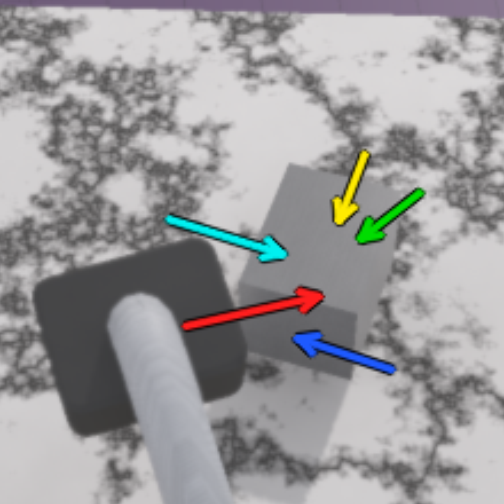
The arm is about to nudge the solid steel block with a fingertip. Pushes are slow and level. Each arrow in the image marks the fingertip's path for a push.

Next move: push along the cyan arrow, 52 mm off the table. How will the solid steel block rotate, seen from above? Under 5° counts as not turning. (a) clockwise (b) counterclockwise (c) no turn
b
